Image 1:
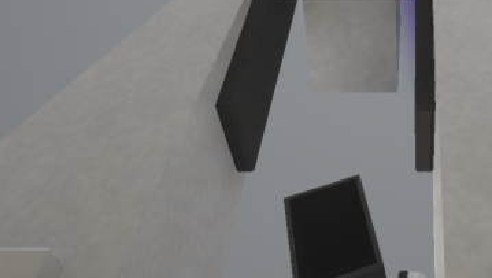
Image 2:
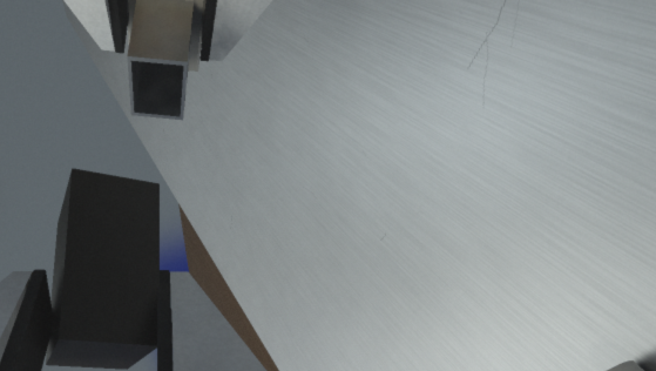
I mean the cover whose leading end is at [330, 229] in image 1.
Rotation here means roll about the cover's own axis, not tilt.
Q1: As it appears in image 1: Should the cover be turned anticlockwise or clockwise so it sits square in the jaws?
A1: clockwise
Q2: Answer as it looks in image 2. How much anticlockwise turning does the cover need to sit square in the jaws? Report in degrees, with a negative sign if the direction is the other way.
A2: 17
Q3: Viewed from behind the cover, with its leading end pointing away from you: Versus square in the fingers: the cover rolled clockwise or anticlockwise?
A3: clockwise
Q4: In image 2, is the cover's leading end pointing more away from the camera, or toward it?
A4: away
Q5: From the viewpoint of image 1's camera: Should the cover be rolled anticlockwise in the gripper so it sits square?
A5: no
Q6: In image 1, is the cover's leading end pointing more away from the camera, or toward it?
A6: toward
